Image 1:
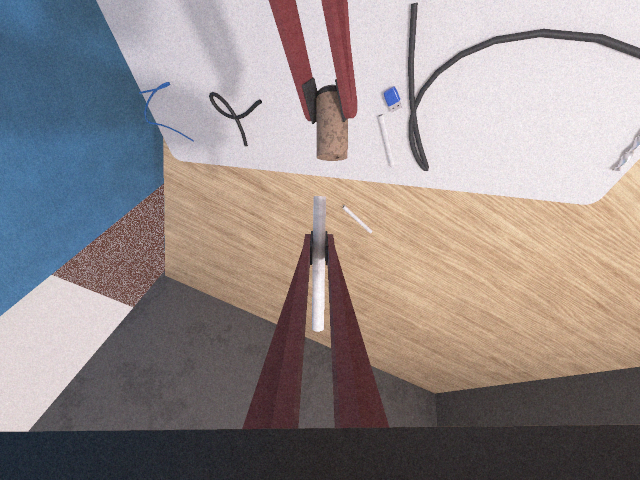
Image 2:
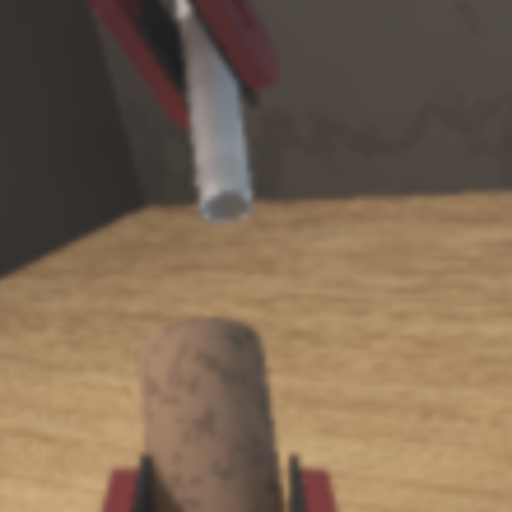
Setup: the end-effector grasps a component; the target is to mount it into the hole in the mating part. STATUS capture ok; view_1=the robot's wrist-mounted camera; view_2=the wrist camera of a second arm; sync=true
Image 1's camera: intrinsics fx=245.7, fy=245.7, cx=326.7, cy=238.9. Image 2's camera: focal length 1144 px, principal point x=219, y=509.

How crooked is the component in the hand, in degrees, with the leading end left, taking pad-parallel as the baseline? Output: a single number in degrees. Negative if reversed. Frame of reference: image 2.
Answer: 0.0
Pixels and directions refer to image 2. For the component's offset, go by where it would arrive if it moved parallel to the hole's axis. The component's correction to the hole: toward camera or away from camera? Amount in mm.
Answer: Away from camera, 2.8 mm.
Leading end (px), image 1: x=319, y=196
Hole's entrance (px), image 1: x=332, y=157
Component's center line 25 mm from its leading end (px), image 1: x=319, y=240
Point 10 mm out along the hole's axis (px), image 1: x=331, y=175
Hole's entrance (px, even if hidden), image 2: x=200, y=352
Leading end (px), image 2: x=226, y=207
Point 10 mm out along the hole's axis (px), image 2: x=193, y=291
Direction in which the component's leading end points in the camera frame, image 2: [0.10, 0.91, -0.40]
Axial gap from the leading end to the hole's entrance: 21.5 mm
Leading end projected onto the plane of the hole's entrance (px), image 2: x=243, y=335
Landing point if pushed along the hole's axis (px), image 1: x=319, y=157
